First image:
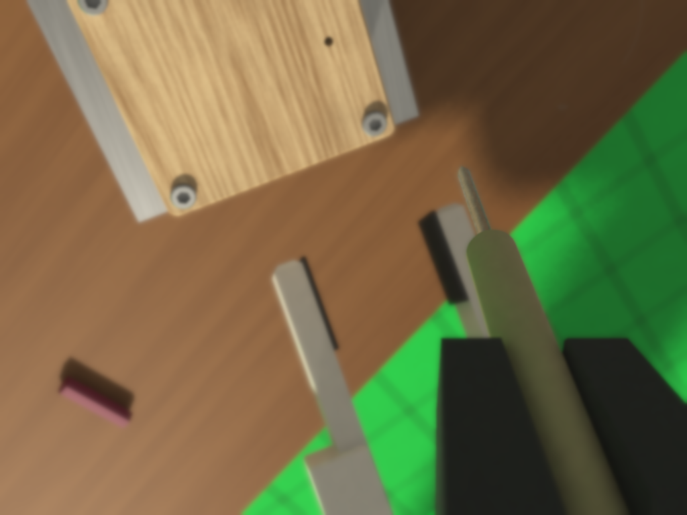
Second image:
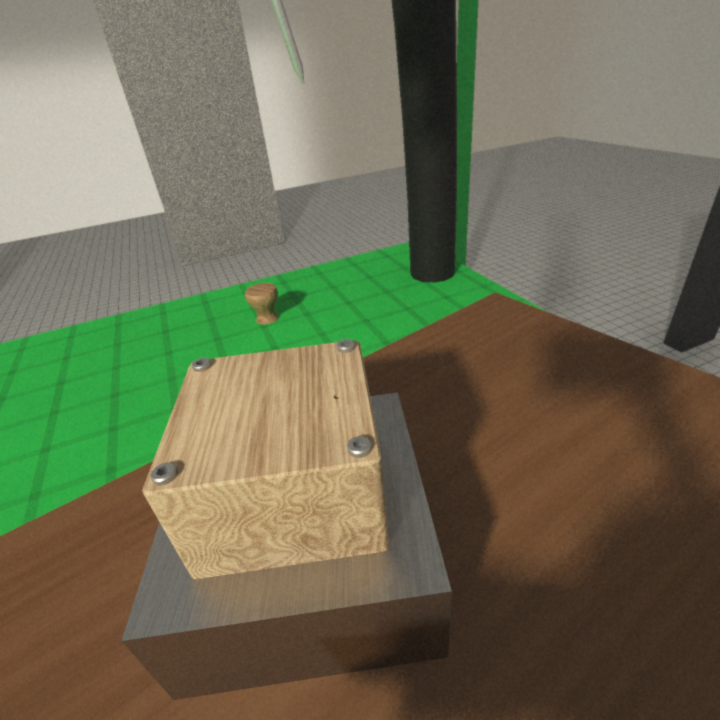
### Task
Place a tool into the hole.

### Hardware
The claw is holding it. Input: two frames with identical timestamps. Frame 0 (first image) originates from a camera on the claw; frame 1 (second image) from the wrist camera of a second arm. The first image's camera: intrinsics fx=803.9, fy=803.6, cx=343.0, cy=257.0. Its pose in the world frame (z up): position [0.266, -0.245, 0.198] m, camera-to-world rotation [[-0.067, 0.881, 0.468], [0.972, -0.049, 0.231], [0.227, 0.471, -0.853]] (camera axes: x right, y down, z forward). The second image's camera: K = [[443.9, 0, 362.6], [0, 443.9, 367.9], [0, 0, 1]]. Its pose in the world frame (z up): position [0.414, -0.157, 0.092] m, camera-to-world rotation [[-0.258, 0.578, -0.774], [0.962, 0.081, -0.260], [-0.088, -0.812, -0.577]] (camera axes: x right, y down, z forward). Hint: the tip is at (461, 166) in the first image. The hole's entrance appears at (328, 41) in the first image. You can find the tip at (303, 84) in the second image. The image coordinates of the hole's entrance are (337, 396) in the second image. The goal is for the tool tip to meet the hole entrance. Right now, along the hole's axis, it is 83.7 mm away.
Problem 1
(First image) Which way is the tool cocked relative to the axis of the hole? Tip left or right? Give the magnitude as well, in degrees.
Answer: Right, 13°

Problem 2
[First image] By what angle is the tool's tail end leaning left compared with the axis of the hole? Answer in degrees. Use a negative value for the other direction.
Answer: 13

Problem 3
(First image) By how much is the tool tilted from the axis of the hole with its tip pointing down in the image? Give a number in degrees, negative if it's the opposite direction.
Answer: 1

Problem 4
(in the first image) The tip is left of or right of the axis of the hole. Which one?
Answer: Right
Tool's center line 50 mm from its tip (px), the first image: (524, 347)
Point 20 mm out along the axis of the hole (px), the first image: (347, 63)
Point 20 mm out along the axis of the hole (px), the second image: (328, 343)
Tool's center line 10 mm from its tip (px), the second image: (284, 26)
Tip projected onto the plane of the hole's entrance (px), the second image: (347, 396)
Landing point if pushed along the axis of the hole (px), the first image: (341, 39)

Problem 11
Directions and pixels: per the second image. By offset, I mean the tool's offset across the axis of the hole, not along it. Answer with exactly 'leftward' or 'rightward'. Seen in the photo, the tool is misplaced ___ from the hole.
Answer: rightward

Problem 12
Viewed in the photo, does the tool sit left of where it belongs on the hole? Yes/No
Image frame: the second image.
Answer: No
